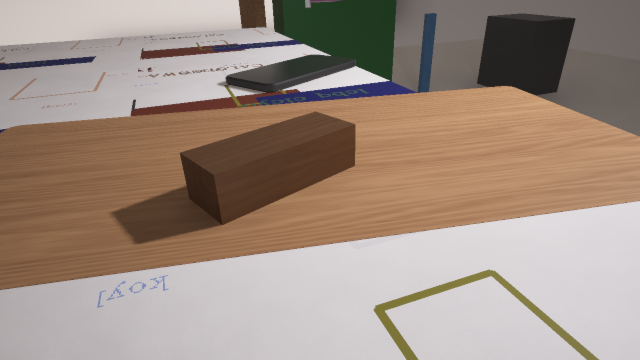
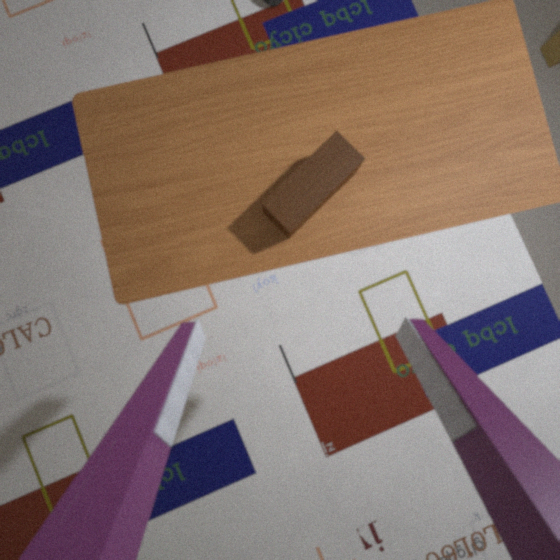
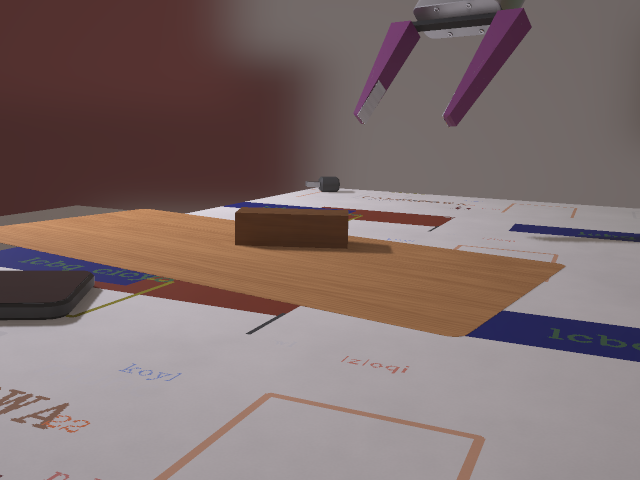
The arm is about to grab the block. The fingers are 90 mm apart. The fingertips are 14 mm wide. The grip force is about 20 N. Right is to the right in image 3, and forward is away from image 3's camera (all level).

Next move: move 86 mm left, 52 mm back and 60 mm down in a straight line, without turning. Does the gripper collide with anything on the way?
No
